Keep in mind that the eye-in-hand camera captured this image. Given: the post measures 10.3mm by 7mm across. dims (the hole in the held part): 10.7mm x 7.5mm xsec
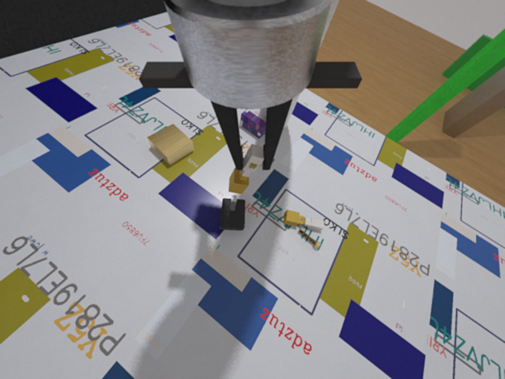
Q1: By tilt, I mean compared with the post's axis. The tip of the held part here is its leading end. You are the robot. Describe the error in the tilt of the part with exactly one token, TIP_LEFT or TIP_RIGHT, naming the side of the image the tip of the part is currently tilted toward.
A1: TIP_LEFT
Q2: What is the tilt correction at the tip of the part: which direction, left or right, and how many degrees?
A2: Right, 11°
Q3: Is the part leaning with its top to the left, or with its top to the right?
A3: Top to the right
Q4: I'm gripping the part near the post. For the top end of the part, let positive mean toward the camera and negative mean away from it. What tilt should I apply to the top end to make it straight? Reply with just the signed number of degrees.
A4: 2
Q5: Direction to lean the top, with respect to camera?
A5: Toward the camera.
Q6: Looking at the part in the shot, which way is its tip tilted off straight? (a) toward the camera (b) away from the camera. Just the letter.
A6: a
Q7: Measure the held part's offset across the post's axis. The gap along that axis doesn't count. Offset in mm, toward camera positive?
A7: 8.0 mm
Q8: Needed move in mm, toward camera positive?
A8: -8.0 mm
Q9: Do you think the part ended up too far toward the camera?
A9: Yes
